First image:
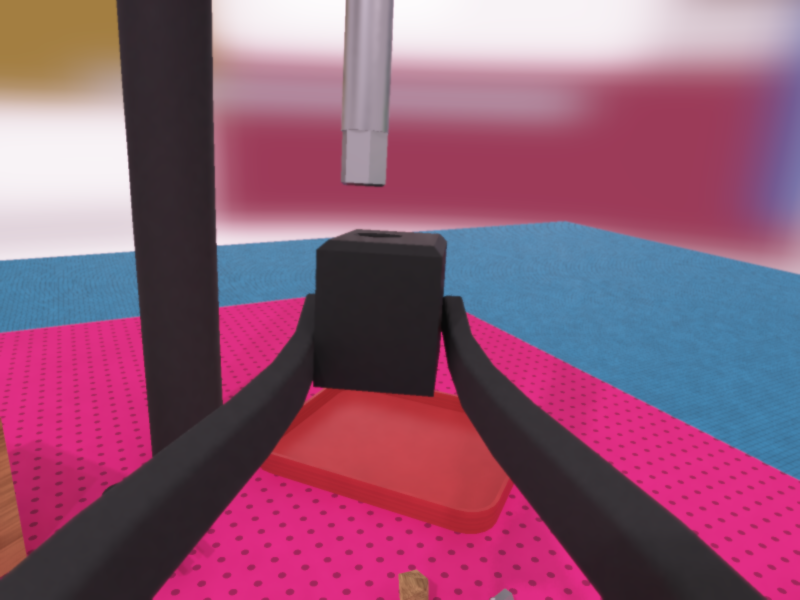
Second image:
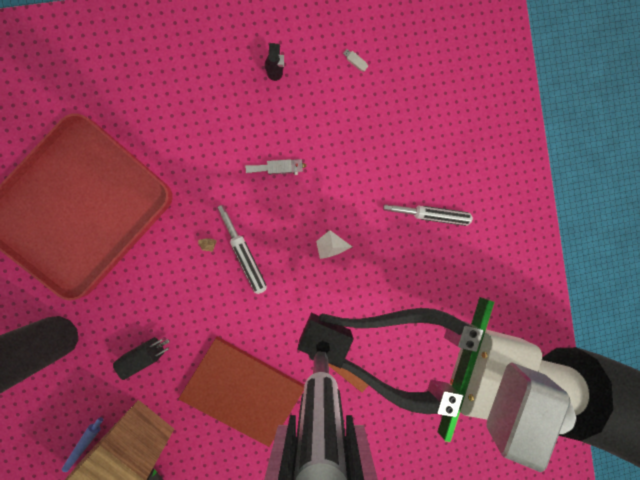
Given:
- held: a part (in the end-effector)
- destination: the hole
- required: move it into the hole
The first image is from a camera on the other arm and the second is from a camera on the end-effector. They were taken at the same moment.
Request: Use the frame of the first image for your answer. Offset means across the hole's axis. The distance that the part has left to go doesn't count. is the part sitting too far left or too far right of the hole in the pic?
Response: too far left

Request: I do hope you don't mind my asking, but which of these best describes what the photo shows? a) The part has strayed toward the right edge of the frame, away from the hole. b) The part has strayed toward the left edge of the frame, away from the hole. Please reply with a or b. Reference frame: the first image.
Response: b

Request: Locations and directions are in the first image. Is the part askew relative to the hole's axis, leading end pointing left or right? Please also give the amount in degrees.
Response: 0°

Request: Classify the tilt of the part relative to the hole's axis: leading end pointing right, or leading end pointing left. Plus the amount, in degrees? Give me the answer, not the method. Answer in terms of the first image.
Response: 0°

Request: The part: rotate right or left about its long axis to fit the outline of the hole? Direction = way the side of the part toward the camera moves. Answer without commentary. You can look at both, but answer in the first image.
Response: left
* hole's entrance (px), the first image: (378, 235)
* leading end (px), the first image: (362, 186)
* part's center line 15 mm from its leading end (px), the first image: (366, 104)
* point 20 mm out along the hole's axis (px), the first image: (382, 128)
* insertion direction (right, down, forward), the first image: [-0.05, 0.98, 0.19]
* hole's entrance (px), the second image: (322, 348)
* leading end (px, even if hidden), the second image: (321, 357)
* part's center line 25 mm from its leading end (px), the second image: (321, 373)
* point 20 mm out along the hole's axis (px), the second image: (323, 358)
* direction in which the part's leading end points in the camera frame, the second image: [0.00, 0.00, 1.00]
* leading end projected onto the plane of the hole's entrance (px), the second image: (321, 352)
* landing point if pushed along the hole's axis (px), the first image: (361, 234)
